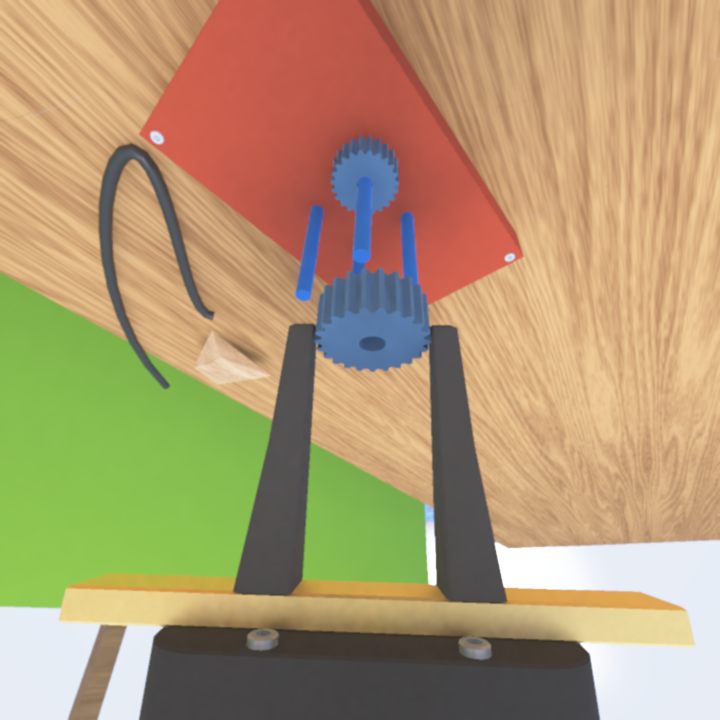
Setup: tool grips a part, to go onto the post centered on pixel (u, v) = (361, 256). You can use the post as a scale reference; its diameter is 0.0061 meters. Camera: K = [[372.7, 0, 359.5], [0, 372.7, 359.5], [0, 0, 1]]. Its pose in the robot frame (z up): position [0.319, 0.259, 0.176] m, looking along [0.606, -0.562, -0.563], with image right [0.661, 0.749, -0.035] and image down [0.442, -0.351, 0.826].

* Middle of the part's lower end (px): (372,306)
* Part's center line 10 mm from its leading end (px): (372,339)
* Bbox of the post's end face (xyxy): [352, 248, 370, 263]
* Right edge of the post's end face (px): (370,256)
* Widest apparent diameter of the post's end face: 18 px
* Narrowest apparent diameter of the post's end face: 14 px
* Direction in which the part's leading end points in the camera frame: [0.02, -0.86, 0.51]
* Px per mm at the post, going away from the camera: 2.3
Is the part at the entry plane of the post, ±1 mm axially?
No
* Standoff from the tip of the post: 36 mm
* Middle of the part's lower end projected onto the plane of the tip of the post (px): (374,220)
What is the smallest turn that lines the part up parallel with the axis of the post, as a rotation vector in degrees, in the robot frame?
[-2, -3, 0]
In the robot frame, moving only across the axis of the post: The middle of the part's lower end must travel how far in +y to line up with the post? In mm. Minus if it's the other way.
-12
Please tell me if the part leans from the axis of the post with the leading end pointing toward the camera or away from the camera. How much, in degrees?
Toward, 4 degrees
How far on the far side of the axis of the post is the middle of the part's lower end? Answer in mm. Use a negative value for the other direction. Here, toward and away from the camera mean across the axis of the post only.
-14
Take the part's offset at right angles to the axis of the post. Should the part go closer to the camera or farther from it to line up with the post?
Farther
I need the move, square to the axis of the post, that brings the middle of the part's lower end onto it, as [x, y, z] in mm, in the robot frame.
[8.0, -12.4, 0.0]
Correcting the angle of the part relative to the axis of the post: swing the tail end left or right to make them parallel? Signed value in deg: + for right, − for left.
-1
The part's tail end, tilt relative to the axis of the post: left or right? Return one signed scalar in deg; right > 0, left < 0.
1
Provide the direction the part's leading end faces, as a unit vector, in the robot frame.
[-0.06, 0.03, -1.00]
